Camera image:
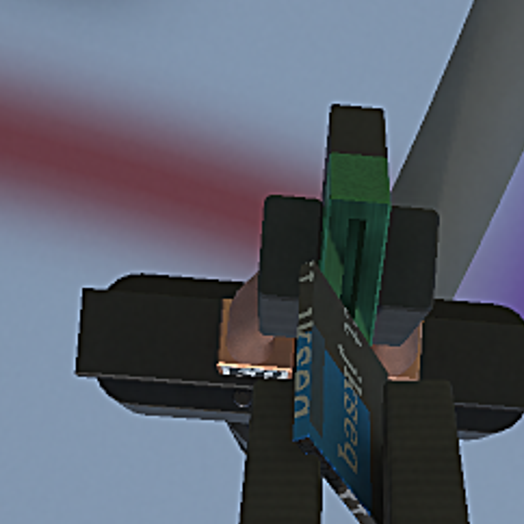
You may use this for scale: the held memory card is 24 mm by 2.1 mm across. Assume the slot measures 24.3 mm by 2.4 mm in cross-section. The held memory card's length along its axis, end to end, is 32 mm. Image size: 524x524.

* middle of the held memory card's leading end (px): [346, 321]
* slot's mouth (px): [348, 295]
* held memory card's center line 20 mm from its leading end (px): [346, 424]
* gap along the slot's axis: 2.8 mm
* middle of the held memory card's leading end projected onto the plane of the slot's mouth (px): [346, 311]
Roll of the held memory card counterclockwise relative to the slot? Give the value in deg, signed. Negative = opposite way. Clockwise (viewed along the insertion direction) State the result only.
32
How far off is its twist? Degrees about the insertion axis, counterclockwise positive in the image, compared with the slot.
+32
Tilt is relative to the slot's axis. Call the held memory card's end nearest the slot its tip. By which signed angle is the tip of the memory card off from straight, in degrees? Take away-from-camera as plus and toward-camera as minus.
-10°
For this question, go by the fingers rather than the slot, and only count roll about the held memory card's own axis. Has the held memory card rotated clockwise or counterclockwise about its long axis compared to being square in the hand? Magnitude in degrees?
26 degrees counterclockwise
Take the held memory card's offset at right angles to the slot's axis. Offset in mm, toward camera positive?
-2.6 mm
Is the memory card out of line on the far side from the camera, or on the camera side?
On the far side from the camera, 2.6 mm.
